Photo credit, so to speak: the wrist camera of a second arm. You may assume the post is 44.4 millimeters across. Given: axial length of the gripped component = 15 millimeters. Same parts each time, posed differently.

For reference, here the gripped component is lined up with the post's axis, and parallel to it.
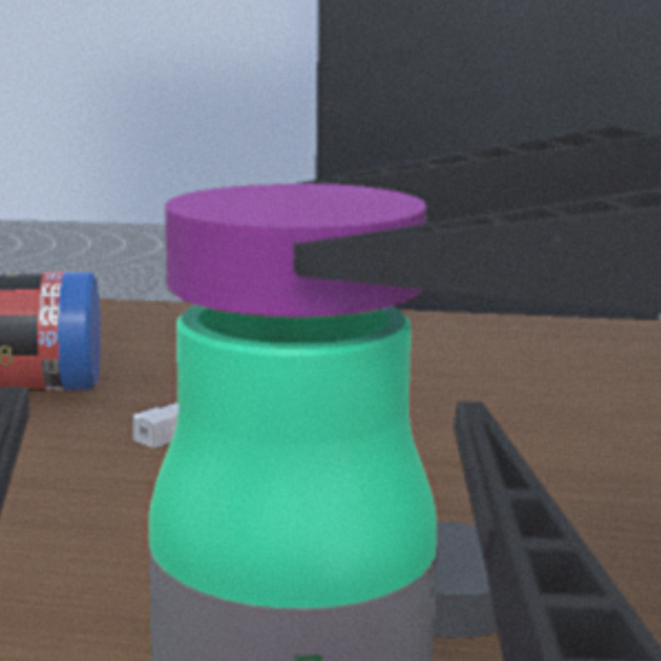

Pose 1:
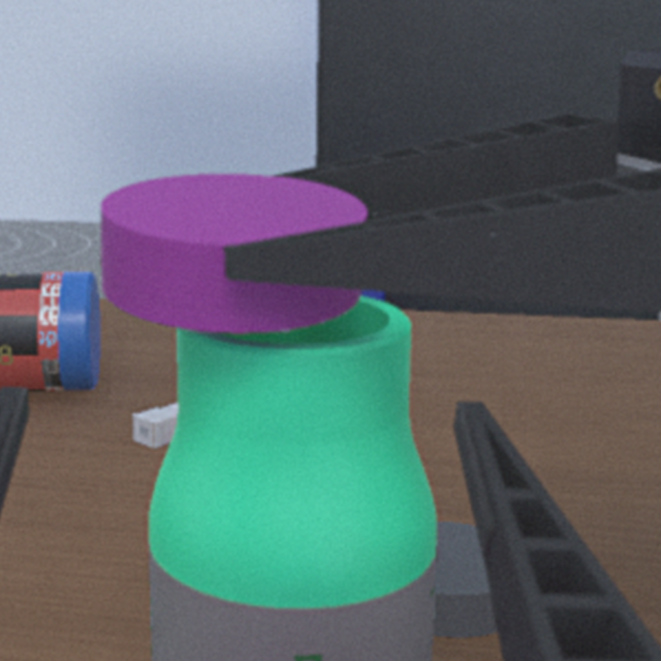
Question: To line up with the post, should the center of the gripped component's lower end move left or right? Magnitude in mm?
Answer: Right, 11.6 mm
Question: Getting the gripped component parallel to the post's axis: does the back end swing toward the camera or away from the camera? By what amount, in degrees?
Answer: Away, 6 degrees
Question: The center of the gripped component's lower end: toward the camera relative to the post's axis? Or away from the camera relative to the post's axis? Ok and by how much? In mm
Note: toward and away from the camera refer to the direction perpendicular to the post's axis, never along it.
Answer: Toward, 4.1 mm
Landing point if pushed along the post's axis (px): [231, 322]
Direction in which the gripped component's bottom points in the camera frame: [-0.02, 0.94, 0.33]
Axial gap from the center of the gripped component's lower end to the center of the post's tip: 7.1 mm

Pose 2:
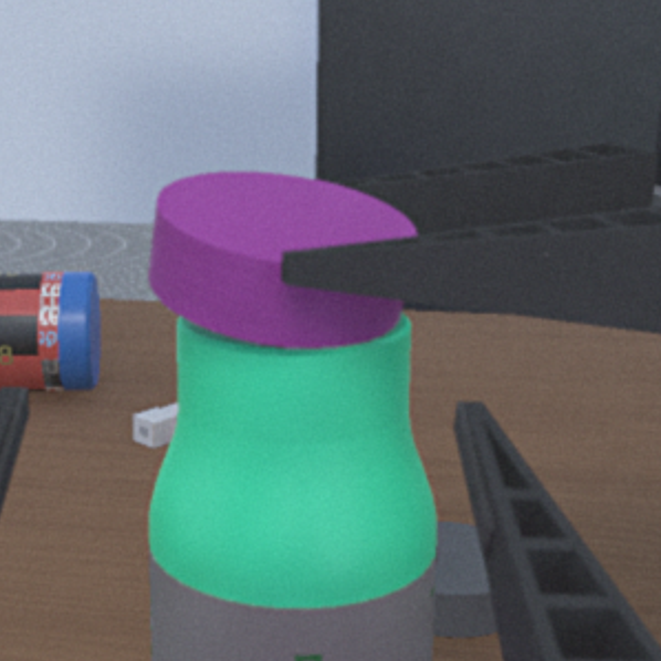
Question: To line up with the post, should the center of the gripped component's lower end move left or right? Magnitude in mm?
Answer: Right, 3.5 mm
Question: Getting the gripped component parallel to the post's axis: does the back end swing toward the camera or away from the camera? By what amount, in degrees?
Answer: Away, 9 degrees
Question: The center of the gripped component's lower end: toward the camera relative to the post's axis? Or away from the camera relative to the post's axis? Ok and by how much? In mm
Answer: Toward, 0.6 mm
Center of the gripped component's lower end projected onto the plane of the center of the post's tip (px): [274, 317]
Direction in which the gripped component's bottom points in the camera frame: [-0.13, 0.91, 0.40]
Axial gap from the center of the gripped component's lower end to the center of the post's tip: 5.3 mm

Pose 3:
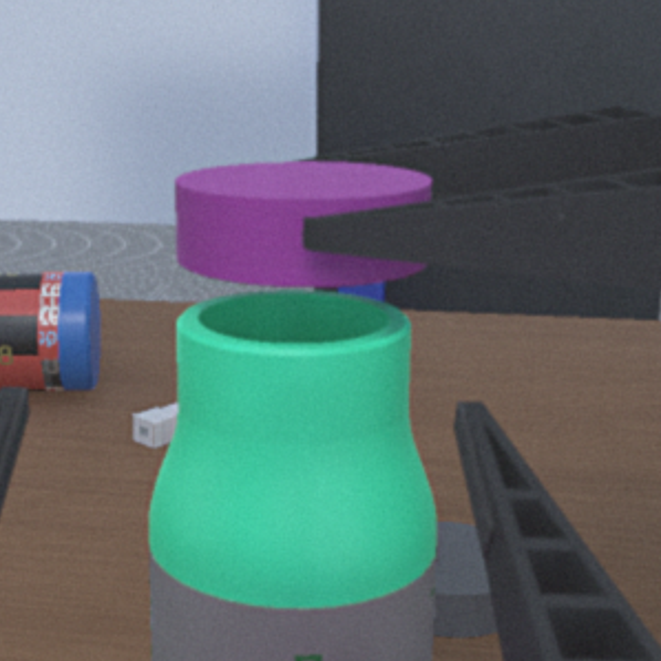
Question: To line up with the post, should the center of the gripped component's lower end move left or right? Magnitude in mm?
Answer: Left, 1.5 mm
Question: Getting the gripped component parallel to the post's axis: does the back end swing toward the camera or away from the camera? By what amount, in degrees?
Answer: 0 degrees
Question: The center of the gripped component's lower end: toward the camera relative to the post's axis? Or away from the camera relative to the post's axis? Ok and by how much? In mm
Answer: Away, 4.4 mm
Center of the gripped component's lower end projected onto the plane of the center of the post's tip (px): [301, 310]
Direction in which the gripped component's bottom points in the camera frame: [0.01, 0.97, 0.24]
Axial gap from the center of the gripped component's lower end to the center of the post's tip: 10.4 mm

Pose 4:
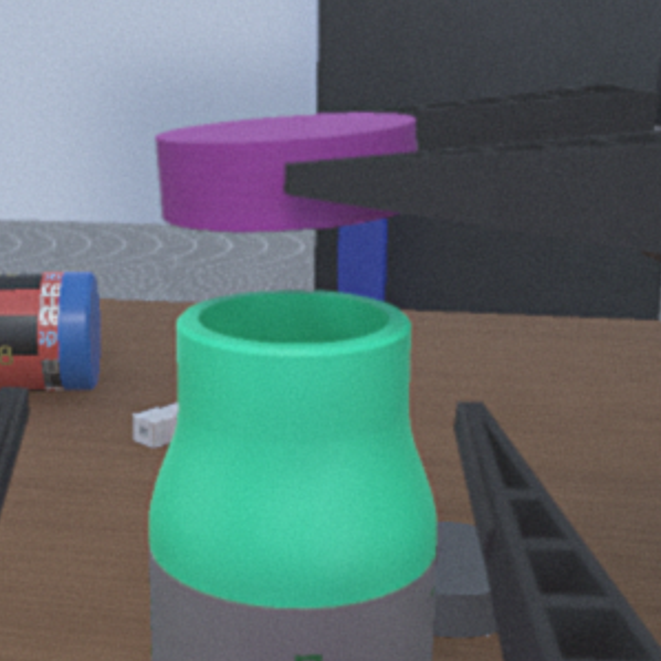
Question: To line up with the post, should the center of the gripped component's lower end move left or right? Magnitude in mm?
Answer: Right, 1.0 mm
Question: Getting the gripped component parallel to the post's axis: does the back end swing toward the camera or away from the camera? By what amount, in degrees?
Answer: Toward, 1 degree
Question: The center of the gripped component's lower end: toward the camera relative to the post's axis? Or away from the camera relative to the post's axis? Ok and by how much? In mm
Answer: Away, 3.2 mm
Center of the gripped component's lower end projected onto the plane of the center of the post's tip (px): [288, 312]
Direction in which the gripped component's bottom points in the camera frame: [0.07, 0.97, 0.22]
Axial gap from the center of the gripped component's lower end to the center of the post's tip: 20.3 mm

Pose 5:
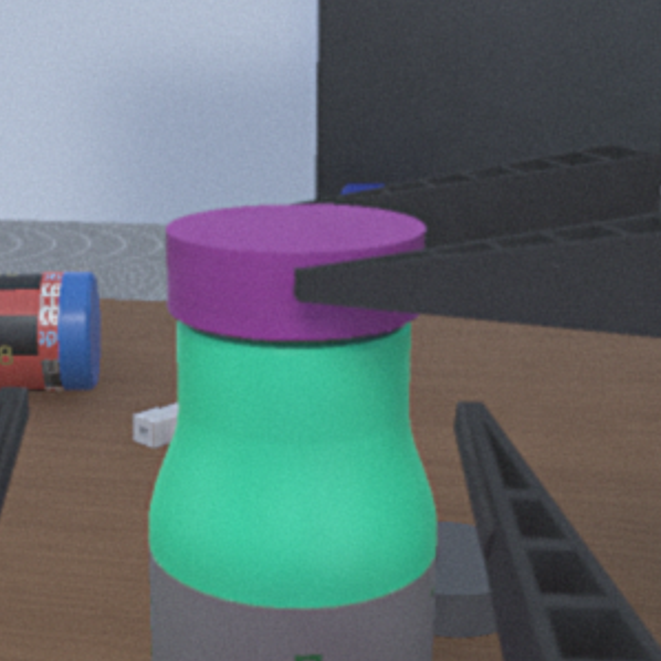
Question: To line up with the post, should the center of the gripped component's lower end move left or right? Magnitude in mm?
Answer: Left, 0.1 mm
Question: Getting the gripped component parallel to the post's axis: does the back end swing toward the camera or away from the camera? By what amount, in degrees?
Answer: 0 degrees
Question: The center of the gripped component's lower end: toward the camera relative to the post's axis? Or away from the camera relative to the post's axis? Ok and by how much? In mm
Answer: Away, 0.2 mm
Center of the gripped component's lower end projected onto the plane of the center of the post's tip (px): [294, 316]
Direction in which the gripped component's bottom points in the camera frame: [0.01, 0.97, 0.24]
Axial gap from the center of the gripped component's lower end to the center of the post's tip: 2.2 mm

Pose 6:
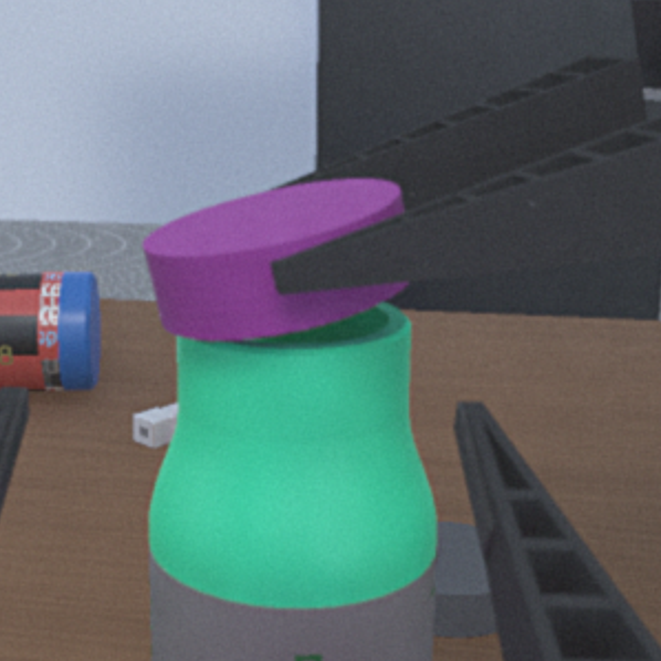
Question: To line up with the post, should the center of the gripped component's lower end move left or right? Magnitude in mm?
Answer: Right, 1.3 mm
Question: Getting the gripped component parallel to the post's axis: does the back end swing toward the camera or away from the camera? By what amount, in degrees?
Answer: Away, 2 degrees
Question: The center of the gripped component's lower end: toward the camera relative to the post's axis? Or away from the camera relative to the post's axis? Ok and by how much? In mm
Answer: Toward, 2.8 mm
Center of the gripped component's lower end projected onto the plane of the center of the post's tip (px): [286, 320]
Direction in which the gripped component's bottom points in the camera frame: [0.22, 0.94, 0.25]
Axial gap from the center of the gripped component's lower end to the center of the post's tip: 5.2 mm
